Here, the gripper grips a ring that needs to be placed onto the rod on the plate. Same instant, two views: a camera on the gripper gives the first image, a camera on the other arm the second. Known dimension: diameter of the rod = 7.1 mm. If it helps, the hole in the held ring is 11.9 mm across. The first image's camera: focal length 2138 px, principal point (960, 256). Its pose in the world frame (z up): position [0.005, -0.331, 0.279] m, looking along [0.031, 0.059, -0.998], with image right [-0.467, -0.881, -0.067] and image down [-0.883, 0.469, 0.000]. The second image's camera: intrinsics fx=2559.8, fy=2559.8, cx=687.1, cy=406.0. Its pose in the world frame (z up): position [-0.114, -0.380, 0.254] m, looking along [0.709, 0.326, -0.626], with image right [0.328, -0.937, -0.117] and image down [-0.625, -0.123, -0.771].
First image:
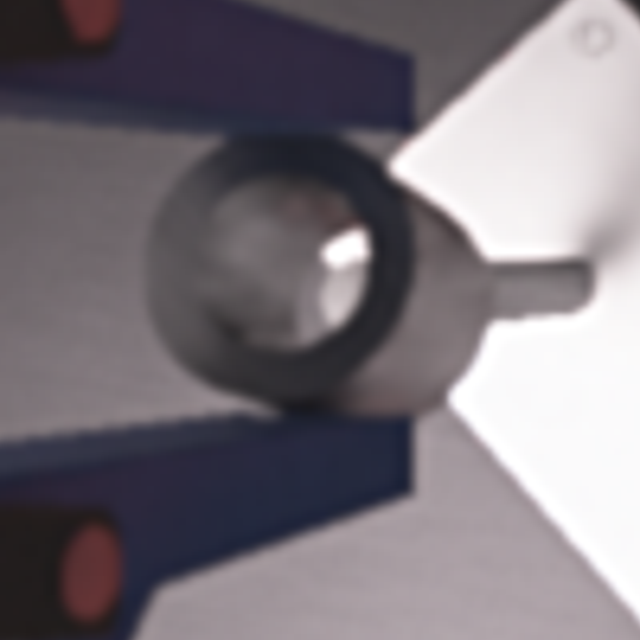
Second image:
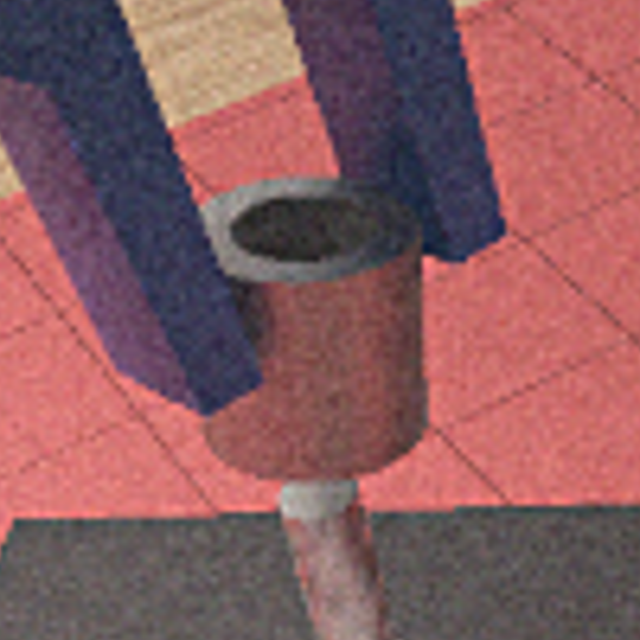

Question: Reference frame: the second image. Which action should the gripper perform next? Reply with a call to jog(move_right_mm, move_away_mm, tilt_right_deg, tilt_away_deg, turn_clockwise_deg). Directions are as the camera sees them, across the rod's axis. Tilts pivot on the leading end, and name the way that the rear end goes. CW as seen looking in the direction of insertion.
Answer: jog(-1.4, 4.0, -10, -5, 0)

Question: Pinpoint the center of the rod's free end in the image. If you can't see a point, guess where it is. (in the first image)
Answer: (366, 298)

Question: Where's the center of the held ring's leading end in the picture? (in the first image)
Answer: (374, 308)

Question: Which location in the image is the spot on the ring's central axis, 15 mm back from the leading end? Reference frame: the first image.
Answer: (300, 272)

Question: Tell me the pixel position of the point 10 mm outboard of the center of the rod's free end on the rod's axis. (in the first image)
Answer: (321, 301)

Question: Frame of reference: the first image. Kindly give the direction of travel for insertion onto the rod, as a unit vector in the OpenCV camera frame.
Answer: [0.07, 0.00, 1.00]

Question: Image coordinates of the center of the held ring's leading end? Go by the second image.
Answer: (316, 425)

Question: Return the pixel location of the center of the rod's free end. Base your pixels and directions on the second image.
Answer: (317, 493)

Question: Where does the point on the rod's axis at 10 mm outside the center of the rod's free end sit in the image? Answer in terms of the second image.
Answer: (293, 405)

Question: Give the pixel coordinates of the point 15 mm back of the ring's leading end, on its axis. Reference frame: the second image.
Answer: (306, 268)

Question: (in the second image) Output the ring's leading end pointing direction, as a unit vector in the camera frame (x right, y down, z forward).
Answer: [-0.02, 0.85, 0.52]

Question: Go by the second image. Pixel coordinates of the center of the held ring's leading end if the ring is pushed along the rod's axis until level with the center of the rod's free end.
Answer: (341, 517)

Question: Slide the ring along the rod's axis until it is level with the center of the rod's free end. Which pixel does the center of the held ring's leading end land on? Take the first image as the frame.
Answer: (418, 305)
